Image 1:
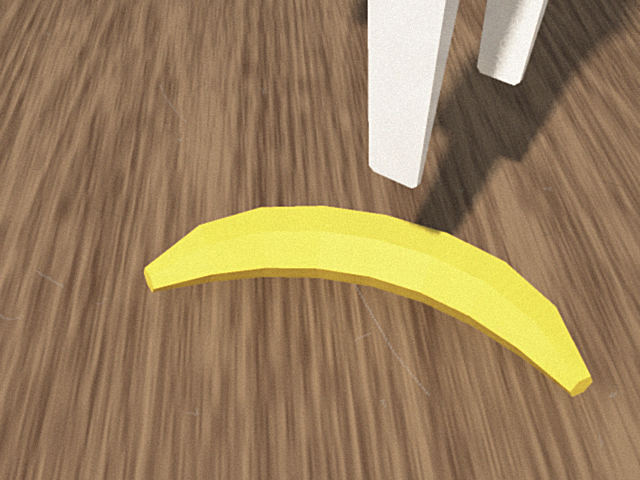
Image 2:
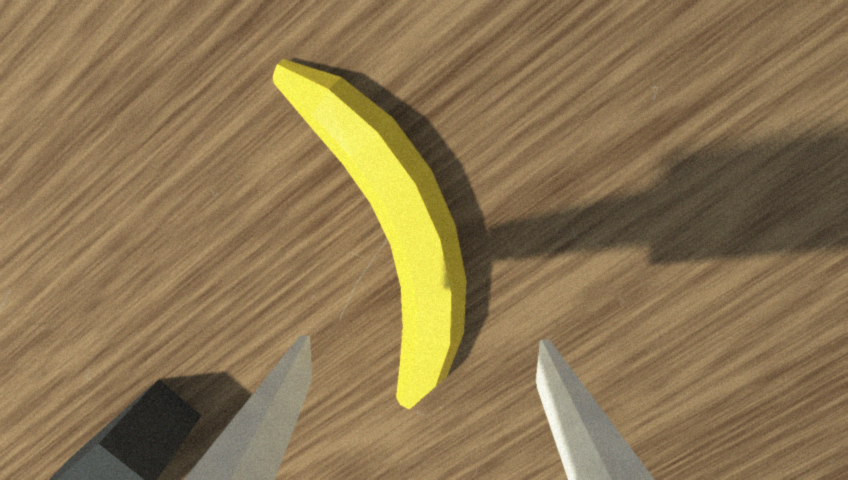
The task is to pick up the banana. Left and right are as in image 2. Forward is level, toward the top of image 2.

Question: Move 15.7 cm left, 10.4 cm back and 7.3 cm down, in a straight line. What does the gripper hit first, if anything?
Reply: The box

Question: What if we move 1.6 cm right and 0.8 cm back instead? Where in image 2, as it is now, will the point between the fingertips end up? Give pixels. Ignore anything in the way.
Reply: [482, 382]

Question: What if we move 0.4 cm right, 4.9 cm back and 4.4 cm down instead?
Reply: [436, 410]
